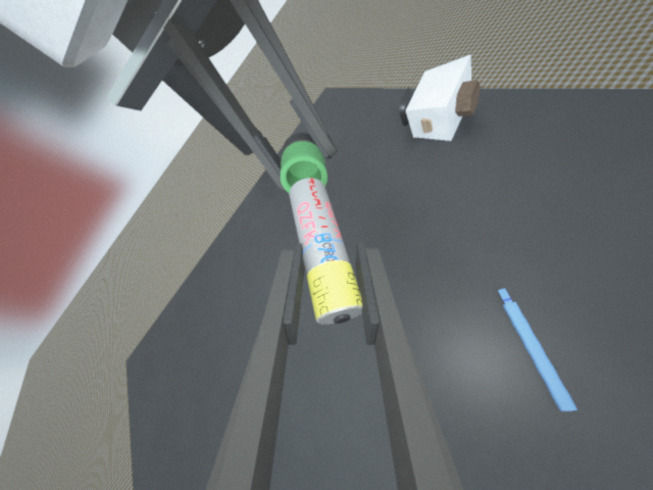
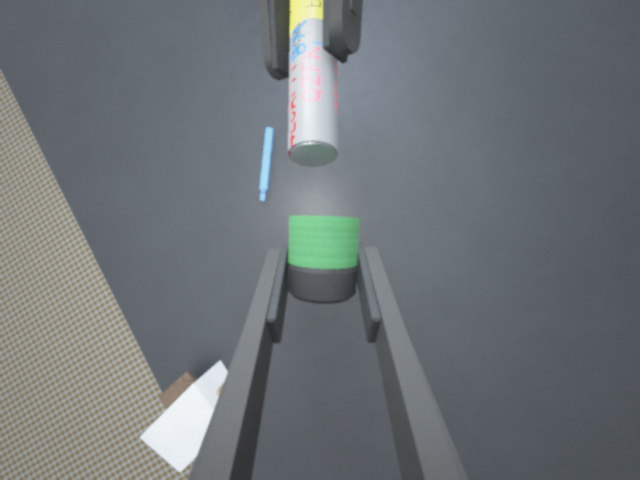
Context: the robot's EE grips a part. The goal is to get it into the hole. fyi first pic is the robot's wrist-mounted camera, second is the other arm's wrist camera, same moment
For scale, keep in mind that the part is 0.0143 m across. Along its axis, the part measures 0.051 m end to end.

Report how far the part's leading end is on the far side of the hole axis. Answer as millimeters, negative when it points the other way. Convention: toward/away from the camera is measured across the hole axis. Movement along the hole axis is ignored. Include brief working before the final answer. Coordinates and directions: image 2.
Image 2: tip at (312, 156), hole at (324, 217)
Image 1: tip at (307, 192), hole at (304, 178)
Let g be the gap along the axis, d the offset away from image 2's camera, and s the offset to the right in image 2
s ≈ -4.0 mm
In image 2 it looks 17.4 mm out along the axis: 1.0 g - 0.04 d = 17.4
In image 1 it looks 5.1 mm out along the axis: 0.54 g + 0.66 d + 0.53 s = 5.1
Solving: g = 17.3 mm, d = -3.2 mm
Answer: -3.2
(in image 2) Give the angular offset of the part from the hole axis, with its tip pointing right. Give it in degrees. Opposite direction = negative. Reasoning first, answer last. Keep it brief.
Tip at (312, 156)
30 mm back along its center line: (313, 61)
If it were straight, that would be at (316, 43)
The difference has a component of 3.1 px left
At about 3.47 px/mm, that's 3.1 / 3.47 = 0.9 mm
Its back end leans asin(0.9 / 30) = 2° that way, so its tip points right
Answer: 2
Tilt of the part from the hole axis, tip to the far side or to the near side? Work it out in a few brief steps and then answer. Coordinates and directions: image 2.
Tip at (312, 156)
30 mm back along its center line: (313, 61)
If it were straight, that would be at (316, 43)
The difference has a component of 16.3 px to the far side
At about 2.7 px/mm, that's 16.3 / 2.7 = 6.0 mm
Its back end leans asin(6.0 / 30) = 12° that way, so its tip points to the near side
Answer: Near side
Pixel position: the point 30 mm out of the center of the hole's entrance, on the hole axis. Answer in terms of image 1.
(306, 224)
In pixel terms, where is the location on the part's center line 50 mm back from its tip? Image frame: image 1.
(341, 316)
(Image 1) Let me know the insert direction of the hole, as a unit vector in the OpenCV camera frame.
[-0.08, -0.77, 0.63]
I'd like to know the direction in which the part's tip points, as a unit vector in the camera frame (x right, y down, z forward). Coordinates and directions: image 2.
[0.00, 0.99, -0.11]
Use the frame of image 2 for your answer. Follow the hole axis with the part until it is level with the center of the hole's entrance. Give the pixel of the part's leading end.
(311, 216)
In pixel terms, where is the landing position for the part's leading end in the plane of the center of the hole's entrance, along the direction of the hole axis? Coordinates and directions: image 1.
(305, 168)
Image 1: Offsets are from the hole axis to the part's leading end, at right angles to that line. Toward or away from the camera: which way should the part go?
Away from the camera
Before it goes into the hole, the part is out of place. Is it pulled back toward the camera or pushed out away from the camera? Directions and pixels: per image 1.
Pulled back
